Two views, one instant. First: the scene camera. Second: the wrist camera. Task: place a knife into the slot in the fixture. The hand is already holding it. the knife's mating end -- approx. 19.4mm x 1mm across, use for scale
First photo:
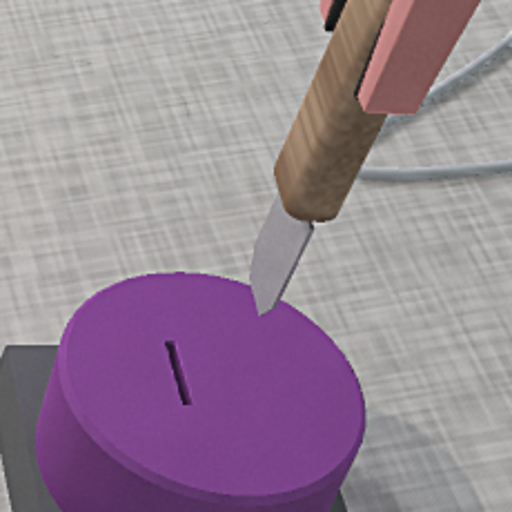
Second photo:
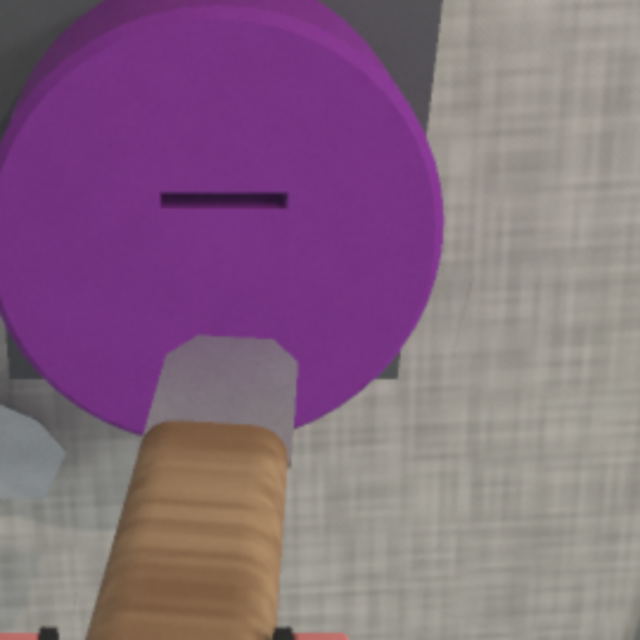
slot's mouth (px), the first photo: [179, 372]
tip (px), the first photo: [255, 296]
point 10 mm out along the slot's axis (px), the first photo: [189, 344]
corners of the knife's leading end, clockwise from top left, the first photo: [249, 277], [251, 277], [261, 316], [259, 316]
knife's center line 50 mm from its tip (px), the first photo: [323, 153]
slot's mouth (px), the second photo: [223, 201]
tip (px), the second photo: [235, 338]
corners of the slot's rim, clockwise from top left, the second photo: [160, 194], [286, 194], [285, 209], [160, 209]
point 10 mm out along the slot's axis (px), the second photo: [225, 223]
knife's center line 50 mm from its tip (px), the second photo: [204, 520]
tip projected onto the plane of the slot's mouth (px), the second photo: [227, 273]
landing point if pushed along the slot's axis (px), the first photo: [226, 369]
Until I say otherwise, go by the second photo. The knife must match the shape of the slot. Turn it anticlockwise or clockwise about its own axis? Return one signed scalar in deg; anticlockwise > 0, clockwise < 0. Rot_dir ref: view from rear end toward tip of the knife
0
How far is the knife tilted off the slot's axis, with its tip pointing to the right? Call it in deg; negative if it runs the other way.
7
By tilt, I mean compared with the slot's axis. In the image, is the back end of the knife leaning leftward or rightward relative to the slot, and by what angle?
Leftward, 7°
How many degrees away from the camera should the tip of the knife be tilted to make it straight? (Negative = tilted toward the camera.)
-2°
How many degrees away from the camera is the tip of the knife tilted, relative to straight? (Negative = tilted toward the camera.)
2°
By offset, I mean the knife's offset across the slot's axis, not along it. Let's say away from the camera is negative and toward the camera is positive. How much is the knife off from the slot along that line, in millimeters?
-12.7 mm
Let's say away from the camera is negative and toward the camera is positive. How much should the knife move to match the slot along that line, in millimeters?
+12.7 mm
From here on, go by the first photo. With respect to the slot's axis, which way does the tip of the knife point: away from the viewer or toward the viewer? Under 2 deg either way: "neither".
away
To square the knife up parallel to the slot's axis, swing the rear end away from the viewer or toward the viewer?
away
